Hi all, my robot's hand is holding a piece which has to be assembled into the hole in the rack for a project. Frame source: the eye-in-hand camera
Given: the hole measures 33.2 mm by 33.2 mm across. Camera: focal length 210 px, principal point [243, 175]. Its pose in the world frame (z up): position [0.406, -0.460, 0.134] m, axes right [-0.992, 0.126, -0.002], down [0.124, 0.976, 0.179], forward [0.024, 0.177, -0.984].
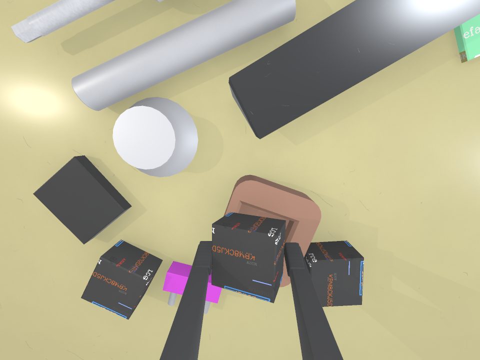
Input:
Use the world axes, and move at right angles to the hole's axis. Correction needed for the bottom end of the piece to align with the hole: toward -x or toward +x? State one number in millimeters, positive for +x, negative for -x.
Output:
-1.7
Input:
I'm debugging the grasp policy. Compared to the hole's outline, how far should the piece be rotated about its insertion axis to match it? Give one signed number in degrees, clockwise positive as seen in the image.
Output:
19°
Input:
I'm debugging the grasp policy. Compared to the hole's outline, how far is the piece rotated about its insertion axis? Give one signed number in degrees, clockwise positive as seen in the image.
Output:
-19°
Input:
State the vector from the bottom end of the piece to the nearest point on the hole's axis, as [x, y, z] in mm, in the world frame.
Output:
[-1.7, 1.8, 0.0]
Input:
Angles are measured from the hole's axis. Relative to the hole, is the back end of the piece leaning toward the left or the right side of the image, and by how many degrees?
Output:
Toward the left side, 21 degrees
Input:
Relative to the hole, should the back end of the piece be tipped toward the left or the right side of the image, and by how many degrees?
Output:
Toward the right side, 21 degrees
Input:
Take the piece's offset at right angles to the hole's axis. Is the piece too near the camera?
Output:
Yes
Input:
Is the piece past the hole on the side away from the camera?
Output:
No
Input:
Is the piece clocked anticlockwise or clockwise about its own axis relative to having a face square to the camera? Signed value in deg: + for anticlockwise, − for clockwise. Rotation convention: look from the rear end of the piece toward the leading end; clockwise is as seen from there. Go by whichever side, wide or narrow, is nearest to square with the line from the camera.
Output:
32
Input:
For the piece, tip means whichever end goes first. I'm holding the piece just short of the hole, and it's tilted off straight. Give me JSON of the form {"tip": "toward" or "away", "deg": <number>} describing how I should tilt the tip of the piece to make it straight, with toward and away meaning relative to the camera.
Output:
{"tip": "toward", "deg": 6}
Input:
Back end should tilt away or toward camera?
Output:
away
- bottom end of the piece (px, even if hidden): [256, 243]
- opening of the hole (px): [258, 238]
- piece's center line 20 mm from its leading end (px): [243, 260]
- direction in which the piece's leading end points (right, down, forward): [0.36, -0.11, 0.92]
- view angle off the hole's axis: 27°
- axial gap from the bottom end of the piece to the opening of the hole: 8.0 mm
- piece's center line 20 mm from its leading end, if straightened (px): [258, 264]
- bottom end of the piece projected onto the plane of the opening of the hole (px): [255, 236]
